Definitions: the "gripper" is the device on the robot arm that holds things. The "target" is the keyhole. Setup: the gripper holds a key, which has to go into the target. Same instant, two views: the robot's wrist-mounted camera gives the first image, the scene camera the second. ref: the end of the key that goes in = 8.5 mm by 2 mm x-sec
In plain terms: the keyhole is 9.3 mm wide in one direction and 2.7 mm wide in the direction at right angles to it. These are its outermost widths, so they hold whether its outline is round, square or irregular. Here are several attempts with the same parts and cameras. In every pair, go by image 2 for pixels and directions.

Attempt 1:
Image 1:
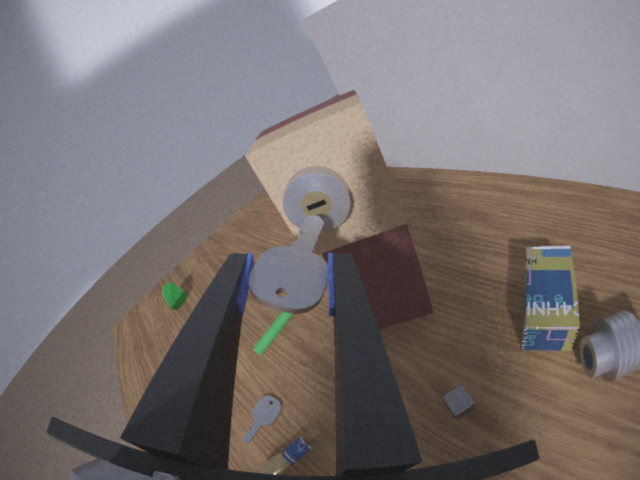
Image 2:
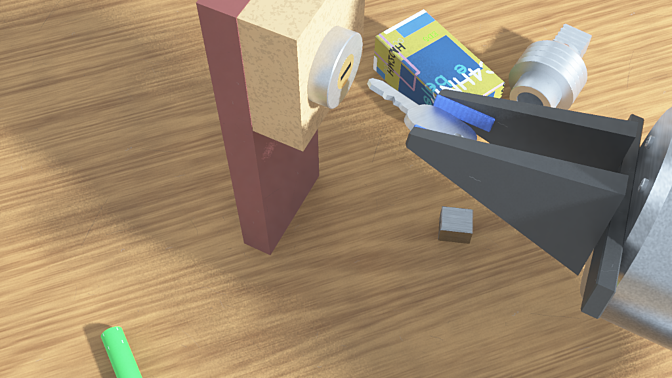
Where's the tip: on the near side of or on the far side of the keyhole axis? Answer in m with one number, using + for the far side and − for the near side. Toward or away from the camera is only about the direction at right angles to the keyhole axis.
0.000

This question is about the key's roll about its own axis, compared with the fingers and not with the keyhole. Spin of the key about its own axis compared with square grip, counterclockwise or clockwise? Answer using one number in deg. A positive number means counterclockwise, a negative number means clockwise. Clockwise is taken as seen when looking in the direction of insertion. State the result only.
-5.1

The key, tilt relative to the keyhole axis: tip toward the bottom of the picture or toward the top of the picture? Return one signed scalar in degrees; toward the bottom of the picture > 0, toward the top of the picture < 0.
-11.8

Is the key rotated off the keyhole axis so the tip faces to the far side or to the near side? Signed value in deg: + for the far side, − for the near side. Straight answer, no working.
9.1
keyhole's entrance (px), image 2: (345, 71)

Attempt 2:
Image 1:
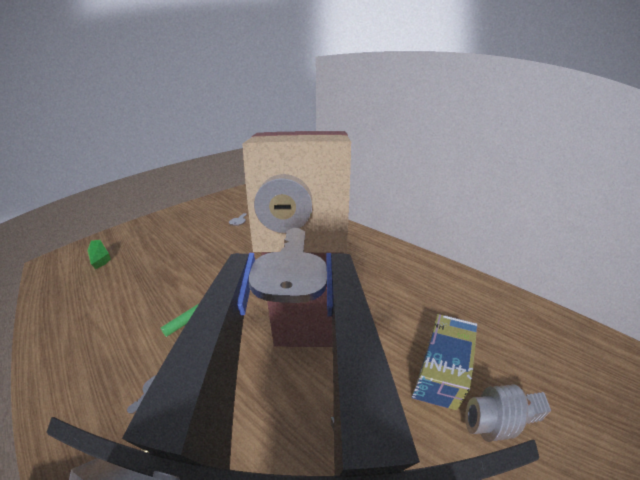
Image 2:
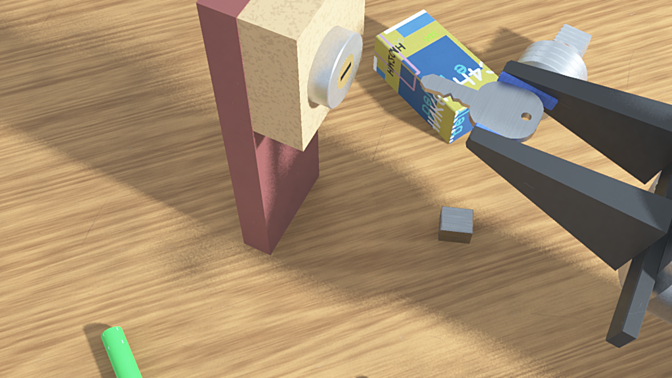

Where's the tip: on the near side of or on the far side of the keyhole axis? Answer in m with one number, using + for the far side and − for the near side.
0.006

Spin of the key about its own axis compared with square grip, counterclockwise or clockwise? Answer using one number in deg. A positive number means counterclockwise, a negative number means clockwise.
-2.0

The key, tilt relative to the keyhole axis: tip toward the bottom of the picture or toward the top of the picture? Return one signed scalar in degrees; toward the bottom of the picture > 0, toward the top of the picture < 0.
0.0

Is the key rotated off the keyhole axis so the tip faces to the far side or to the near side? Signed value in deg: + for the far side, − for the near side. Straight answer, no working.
0.0
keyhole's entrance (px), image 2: (345, 71)

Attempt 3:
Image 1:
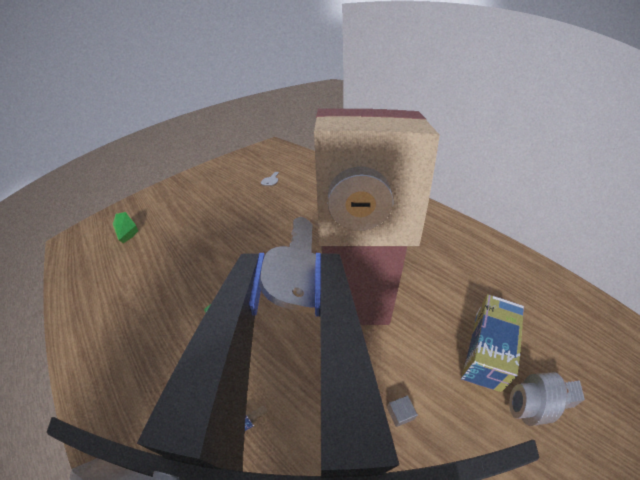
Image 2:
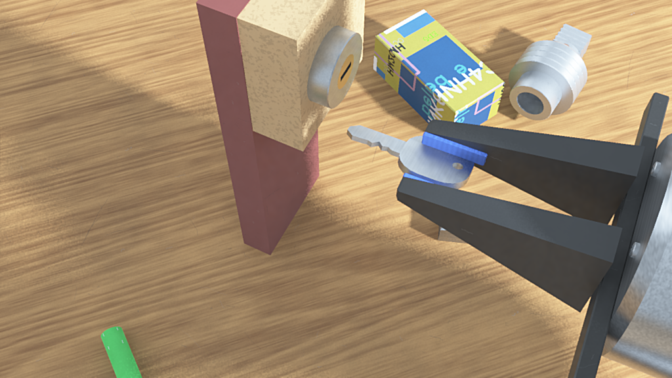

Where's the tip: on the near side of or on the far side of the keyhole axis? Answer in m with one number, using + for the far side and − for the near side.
-0.017

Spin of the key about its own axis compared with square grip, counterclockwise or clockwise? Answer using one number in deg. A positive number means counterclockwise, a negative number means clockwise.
-19.3

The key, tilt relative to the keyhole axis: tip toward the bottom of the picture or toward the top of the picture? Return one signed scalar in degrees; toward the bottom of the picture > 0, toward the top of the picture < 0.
1.8

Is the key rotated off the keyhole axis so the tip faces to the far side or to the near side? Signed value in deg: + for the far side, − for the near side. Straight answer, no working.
-2.1
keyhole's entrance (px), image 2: (345, 71)

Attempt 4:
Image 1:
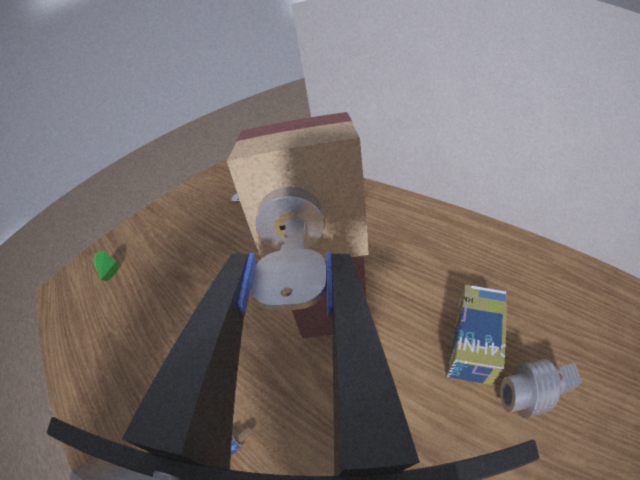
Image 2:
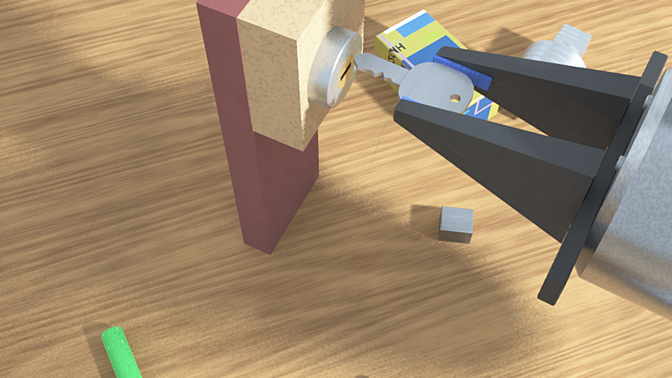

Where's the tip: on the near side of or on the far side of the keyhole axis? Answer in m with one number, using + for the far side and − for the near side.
-0.002

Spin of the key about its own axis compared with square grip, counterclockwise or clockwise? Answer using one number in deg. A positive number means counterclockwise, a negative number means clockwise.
6.8

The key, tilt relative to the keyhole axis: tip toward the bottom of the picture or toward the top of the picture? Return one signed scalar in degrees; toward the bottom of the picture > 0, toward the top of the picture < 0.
-2.4

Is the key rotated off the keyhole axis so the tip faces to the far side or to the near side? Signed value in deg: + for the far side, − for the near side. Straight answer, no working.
2.3
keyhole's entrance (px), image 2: (345, 71)

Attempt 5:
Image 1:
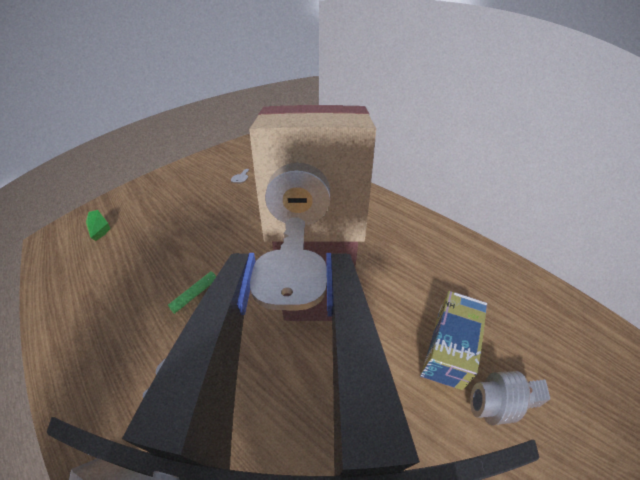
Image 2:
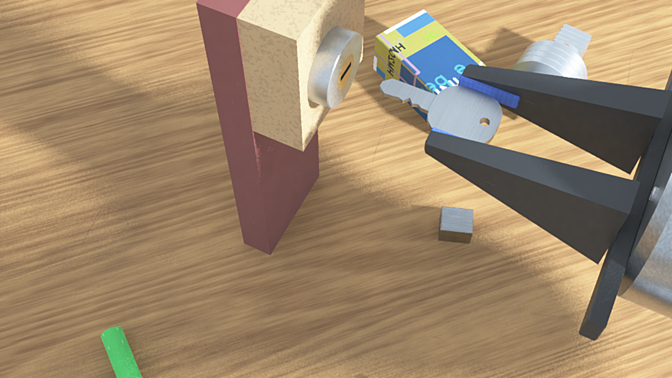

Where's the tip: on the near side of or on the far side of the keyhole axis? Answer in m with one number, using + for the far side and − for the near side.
0.000

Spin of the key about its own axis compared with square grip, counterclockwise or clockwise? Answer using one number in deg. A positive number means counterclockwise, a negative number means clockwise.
0.0

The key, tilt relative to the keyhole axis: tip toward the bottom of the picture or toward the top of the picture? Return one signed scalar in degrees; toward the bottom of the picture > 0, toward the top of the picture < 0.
0.0

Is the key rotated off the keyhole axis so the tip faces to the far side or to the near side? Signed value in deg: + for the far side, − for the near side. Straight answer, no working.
0.0
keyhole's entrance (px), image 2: (345, 71)

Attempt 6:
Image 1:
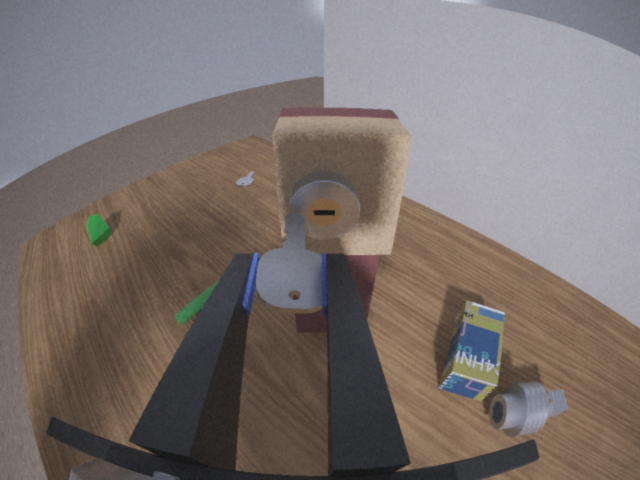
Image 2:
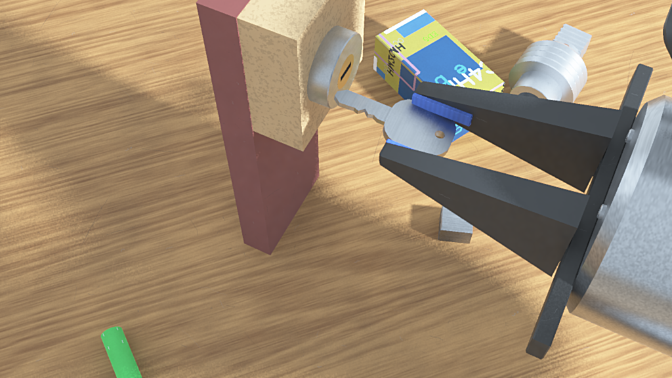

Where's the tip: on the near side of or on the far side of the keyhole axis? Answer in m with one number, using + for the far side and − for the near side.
-0.009

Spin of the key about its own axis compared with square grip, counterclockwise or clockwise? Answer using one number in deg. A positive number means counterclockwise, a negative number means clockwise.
-9.2

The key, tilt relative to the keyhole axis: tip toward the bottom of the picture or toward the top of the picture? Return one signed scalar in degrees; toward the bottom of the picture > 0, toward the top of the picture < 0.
-0.9

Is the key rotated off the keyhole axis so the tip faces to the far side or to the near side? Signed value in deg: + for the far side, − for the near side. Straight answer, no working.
-7.0
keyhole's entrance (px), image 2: (345, 71)
